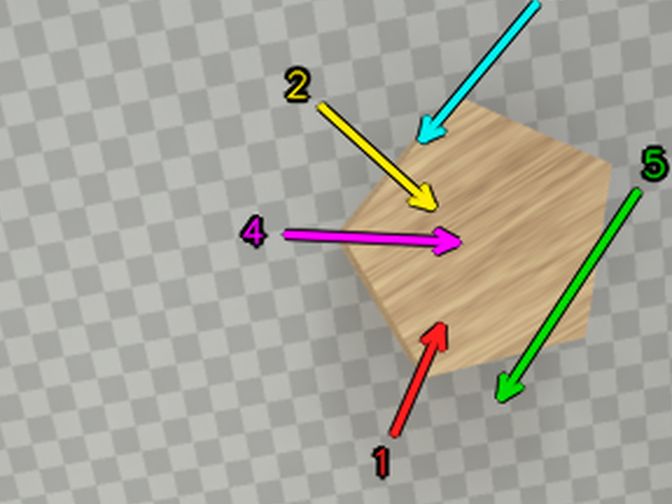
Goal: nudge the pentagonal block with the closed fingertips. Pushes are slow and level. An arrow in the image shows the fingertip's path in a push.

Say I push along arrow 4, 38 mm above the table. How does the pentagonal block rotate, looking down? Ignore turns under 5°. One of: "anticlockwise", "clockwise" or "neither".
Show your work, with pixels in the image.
The push goes from (286, 234) to (456, 242).
In the image, it goes mostly right.
The center of mass is at (469, 244). Projected to the push's height, it's at (481, 245).
The push's line passes through the center of mass.
Pushing right, through the center of mass, slides it with almost no turn.
Answer: neither
